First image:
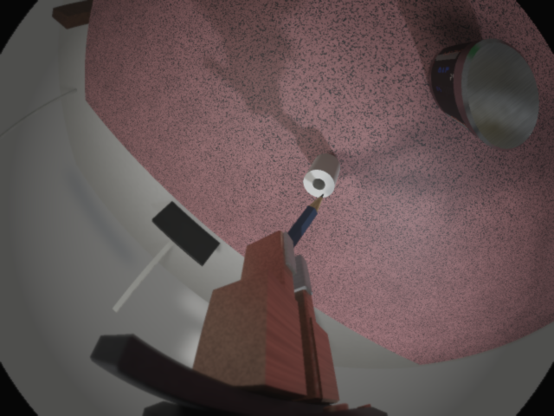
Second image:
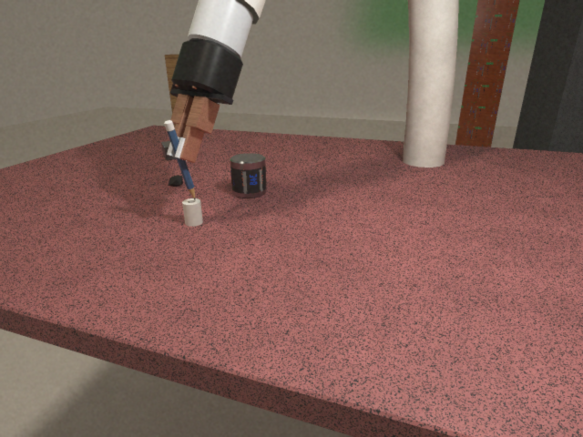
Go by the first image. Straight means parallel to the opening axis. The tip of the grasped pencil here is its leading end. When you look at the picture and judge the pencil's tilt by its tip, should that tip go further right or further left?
The tip should go further left.
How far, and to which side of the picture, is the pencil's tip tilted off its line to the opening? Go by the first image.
9° to the right
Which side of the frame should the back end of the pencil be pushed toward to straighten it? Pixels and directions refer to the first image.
Right
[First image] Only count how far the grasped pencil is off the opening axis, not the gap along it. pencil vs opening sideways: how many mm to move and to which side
5.7 mm, left
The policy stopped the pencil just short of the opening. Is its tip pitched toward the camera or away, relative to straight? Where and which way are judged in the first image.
Its tip is pitched toward the camera.
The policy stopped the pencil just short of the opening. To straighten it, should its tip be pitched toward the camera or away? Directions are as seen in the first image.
Its tip should be pitched away from the camera.
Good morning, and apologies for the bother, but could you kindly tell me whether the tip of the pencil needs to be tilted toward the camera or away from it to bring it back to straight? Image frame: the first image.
Away
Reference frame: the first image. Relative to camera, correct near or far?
Near
